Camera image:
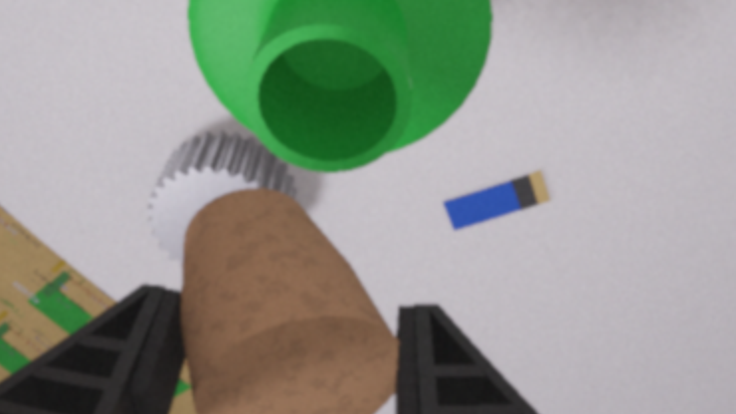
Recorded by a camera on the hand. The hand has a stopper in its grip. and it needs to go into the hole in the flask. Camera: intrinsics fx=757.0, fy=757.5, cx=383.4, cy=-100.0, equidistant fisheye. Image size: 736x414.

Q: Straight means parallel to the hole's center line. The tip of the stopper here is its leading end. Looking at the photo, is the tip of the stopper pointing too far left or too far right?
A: It's pointing too far left.

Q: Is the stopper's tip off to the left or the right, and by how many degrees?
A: The left, 21°

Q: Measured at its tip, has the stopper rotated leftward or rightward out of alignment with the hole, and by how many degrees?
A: Leftward, 21°

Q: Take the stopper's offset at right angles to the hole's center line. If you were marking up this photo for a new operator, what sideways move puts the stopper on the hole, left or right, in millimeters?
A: Right, 7.8 mm

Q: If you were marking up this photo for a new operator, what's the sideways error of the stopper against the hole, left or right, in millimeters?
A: Left, 7.8 mm

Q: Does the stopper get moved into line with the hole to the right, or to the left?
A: right

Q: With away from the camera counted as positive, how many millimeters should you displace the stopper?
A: -9.5 mm

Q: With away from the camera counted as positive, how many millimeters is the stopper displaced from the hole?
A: 9.5 mm
